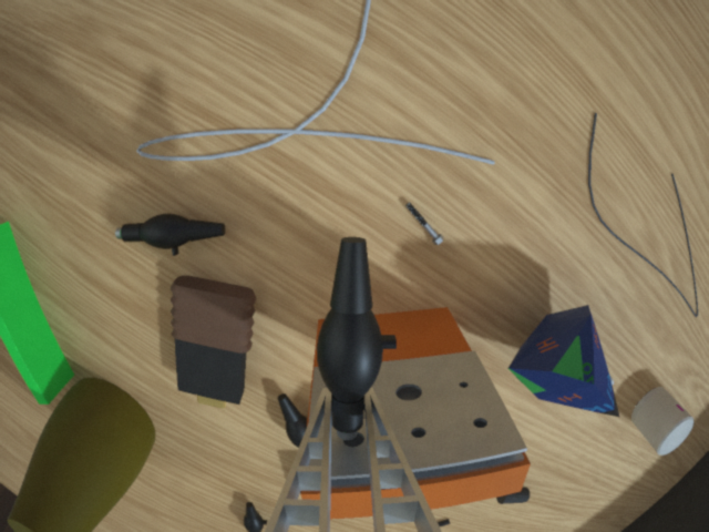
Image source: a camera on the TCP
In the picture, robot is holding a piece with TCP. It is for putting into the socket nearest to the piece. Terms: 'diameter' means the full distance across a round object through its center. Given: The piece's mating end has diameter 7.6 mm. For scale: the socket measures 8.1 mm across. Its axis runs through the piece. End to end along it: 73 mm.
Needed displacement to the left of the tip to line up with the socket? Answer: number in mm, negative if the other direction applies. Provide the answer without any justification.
-2.1

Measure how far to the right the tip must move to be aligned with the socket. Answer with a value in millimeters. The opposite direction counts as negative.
2.1

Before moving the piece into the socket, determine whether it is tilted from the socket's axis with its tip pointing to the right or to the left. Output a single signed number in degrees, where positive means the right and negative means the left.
-7

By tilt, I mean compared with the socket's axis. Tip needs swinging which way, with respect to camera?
Away from the camera.

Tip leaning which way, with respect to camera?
Toward the camera.
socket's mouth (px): (353,439)
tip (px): (347,433)
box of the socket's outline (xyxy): [342, 431, 364, 447]
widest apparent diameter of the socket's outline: 22 px
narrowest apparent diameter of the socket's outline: 15 px
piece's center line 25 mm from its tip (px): (348,380)
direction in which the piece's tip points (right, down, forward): [-0.03, 0.95, 0.31]
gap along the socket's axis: 2.5 mm
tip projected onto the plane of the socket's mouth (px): (347,437)
